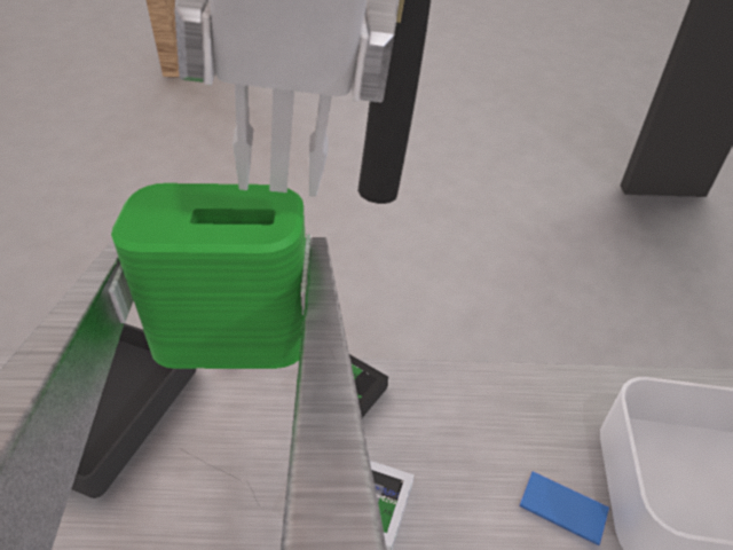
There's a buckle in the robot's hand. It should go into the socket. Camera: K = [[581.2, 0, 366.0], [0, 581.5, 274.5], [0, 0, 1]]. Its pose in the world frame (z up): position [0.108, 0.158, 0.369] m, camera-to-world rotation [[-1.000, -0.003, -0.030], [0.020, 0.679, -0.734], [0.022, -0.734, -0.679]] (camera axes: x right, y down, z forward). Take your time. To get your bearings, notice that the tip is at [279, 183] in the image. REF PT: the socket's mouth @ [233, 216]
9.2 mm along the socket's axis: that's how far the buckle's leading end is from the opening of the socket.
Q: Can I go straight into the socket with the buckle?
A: No. Swing the buckle's tail end 4° left and 19° away from the camera, pivoting on its tip. Move the buckle 10.2 mm left and 2.7 mm away from the camera. Then push it straight in.

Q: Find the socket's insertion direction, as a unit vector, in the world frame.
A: [0.01, 0.00, -1.00]

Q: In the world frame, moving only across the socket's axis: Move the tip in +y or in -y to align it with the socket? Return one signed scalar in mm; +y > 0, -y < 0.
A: -0.7

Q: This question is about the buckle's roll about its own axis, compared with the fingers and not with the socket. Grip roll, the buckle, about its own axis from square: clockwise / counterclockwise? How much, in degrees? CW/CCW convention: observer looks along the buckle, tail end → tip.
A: 0°

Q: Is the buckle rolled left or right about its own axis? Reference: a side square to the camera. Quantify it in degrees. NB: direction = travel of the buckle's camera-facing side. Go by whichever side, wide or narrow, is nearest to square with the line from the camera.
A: 1° left

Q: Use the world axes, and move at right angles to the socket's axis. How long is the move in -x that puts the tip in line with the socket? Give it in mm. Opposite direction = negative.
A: -10.5

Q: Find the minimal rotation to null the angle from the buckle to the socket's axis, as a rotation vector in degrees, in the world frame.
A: [18, 8, 0]

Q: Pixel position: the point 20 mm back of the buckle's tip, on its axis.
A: [282, 112]

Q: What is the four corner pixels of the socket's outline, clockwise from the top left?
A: [194, 208], [276, 209], [273, 225], [188, 224]

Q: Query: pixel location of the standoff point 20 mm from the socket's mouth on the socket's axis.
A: [220, 132]

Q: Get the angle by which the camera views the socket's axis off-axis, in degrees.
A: 54

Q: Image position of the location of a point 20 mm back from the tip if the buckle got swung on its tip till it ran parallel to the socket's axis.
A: [271, 89]

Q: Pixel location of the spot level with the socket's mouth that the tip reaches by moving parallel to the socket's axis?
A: [282, 219]
